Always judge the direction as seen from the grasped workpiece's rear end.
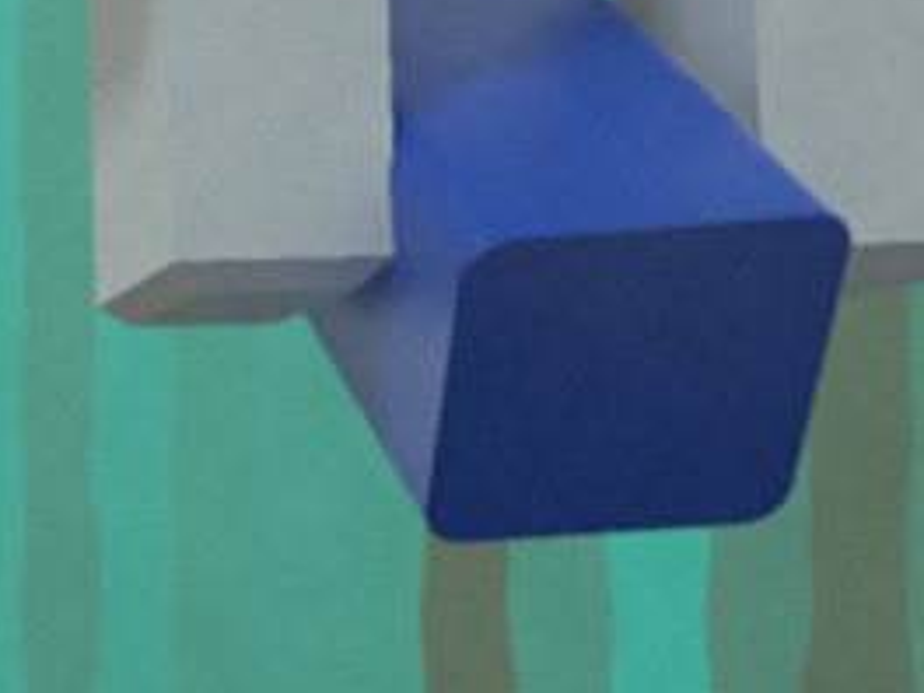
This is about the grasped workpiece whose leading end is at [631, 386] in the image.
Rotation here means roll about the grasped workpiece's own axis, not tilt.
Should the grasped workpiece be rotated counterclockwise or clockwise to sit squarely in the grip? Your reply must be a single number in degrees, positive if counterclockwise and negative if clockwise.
5
